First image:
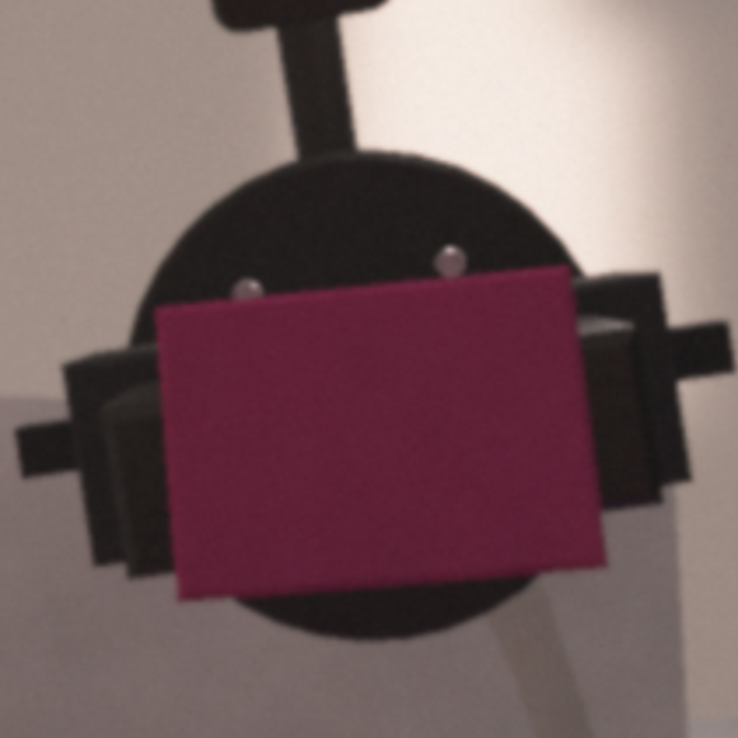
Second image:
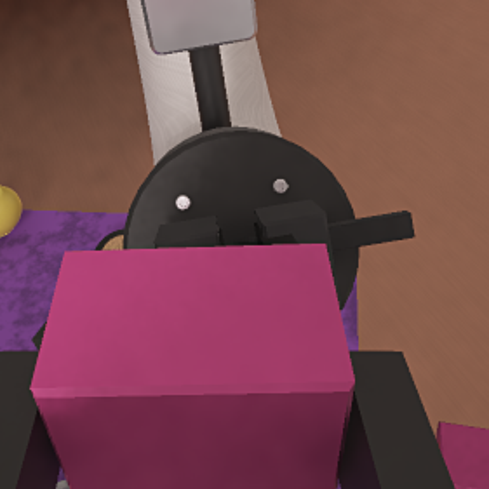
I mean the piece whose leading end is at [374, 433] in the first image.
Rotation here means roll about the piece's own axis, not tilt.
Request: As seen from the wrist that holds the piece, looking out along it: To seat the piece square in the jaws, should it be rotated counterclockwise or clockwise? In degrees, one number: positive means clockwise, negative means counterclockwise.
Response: 3

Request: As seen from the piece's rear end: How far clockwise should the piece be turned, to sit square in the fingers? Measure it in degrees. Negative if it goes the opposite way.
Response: 3

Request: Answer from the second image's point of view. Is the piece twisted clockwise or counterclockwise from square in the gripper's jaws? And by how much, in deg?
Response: Counterclockwise, 3°

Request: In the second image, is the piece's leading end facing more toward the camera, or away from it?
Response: Away

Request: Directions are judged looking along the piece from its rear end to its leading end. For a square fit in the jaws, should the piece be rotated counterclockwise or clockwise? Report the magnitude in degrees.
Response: Clockwise, 3°
